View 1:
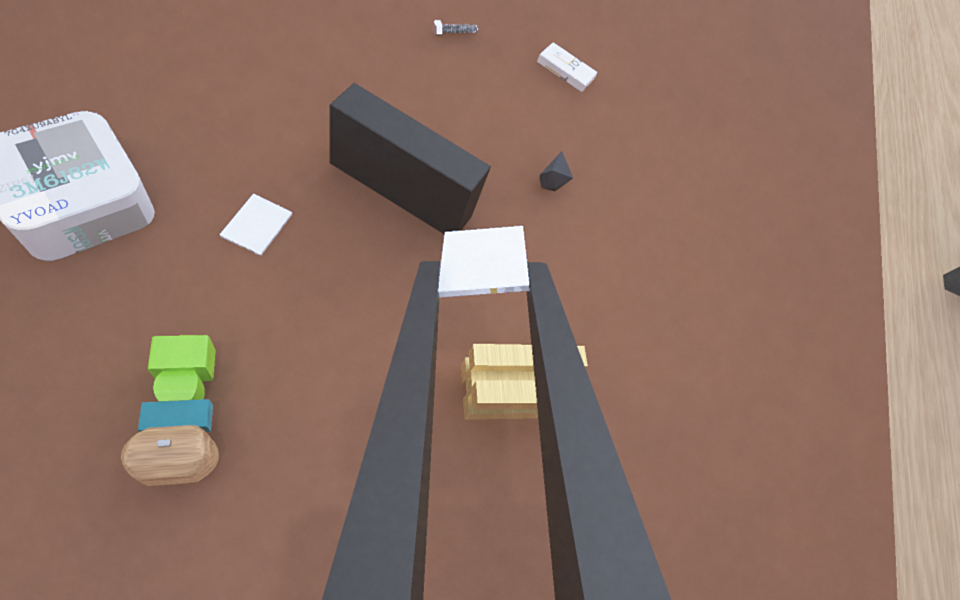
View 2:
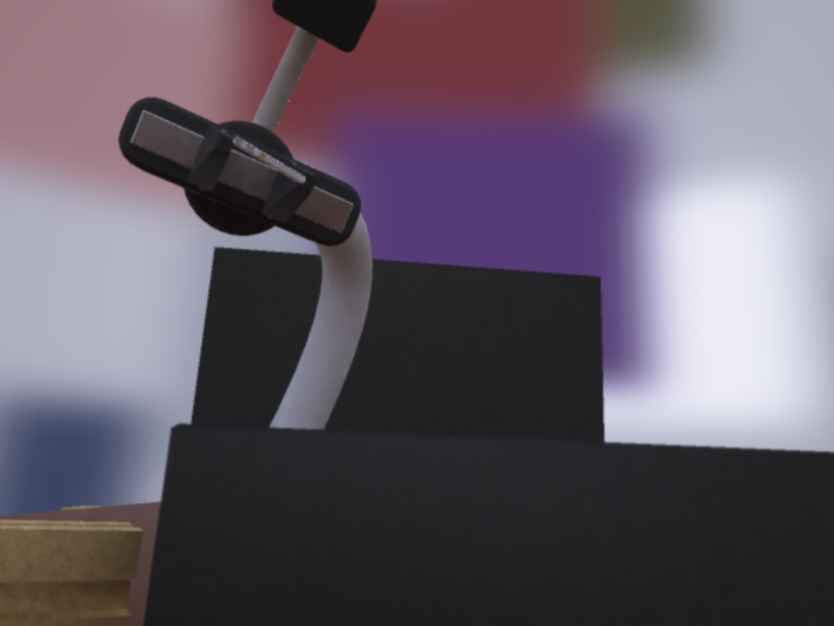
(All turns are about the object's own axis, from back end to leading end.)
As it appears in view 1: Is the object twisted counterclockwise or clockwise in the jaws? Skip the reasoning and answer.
counterclockwise

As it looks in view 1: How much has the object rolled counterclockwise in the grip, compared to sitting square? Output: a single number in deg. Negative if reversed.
7

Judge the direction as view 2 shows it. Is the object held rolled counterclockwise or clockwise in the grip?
clockwise
